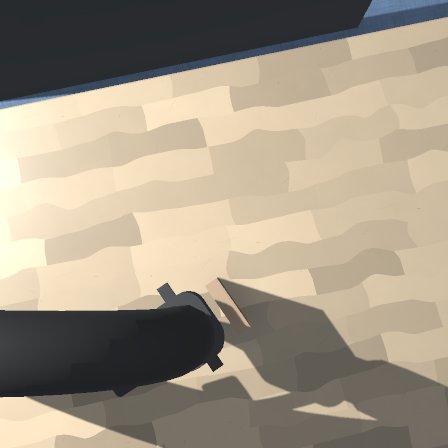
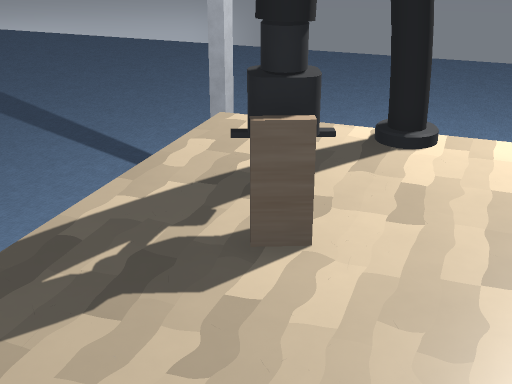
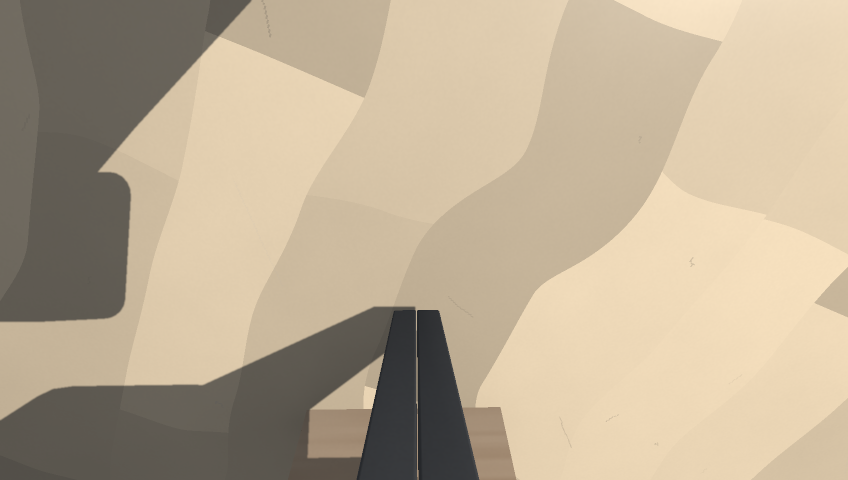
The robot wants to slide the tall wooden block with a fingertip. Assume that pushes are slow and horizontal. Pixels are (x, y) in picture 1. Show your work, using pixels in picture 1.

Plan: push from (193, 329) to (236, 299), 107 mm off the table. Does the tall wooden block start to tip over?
Center of mass: (227, 303)
The push is 107 mm up, and the edge of the base is 7 mm past the center of mass.
Tipping takes table friction over about 0.1, and most tables have more.
Answer: Yes.
